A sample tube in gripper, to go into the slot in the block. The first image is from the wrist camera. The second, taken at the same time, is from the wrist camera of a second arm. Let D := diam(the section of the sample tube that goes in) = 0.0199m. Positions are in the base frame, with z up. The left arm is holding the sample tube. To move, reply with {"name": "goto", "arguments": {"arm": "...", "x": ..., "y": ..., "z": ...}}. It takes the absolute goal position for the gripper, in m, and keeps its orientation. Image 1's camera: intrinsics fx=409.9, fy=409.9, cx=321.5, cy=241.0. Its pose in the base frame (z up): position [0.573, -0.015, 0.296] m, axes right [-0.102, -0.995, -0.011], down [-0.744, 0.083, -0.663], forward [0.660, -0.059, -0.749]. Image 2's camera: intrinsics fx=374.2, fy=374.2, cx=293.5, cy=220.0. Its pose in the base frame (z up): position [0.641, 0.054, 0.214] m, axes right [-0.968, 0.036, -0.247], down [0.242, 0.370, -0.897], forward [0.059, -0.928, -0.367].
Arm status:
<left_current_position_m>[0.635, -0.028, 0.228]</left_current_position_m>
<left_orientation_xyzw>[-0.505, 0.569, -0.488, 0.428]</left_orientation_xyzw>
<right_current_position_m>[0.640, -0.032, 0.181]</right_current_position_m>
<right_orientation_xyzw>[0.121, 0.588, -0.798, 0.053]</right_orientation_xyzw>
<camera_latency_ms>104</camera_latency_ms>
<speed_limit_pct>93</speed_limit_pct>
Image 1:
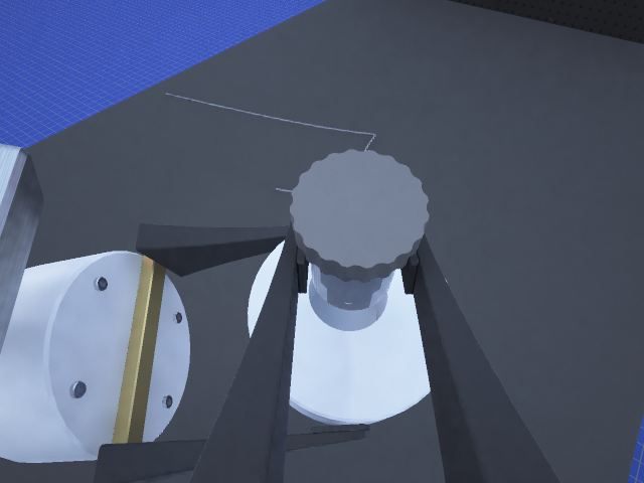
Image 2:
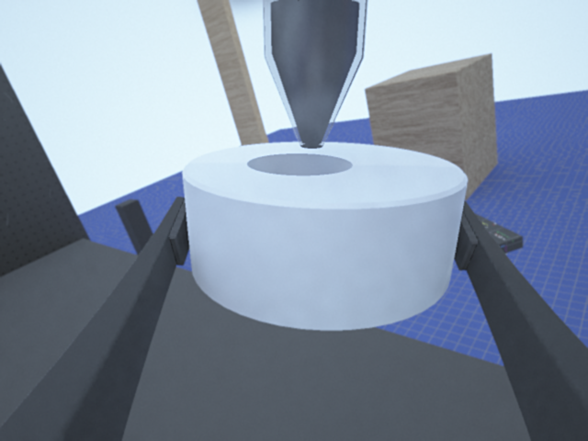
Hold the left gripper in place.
{"name": "goto", "arguments": {"arm": "left", "x": 0.635, "y": -0.028, "z": 0.228}}

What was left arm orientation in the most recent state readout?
[-0.505, 0.569, -0.488, 0.428]

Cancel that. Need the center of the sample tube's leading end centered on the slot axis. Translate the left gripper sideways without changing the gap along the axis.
{"name": "goto", "arguments": {"arm": "left", "x": 0.637, "y": -0.028, "z": 0.229}}
